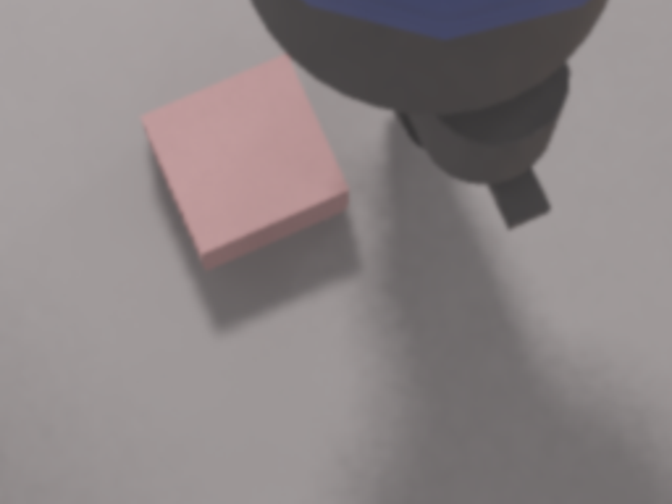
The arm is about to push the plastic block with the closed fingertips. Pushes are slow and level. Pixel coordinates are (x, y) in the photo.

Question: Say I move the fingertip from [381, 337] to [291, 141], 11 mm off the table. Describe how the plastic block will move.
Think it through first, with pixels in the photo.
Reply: In the photo, it goes mostly up.
The center of mass is at [245, 163].
The push's line passes right of the center of mass.
Pushing up, right of the center of mass, turns it counterclockwise.
Answer: It slides, and turns counterclockwise by about 40° (seen from above).
